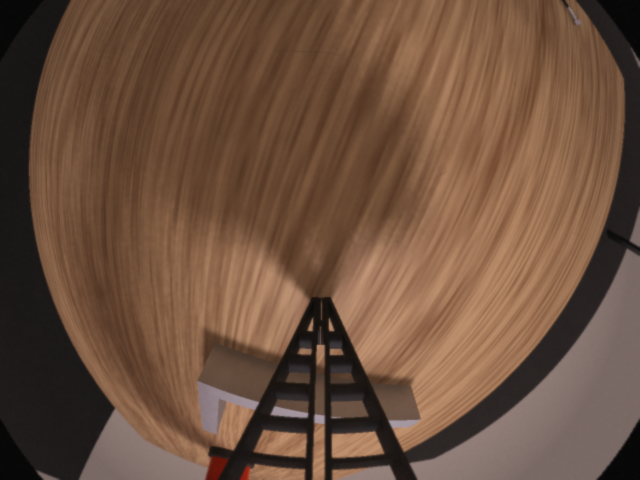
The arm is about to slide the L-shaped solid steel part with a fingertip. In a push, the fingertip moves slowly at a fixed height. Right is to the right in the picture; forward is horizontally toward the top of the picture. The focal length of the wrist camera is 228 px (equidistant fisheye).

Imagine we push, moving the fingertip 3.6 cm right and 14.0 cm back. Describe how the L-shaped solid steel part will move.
It slides, and turns clockwise by about 30° (seen from above).
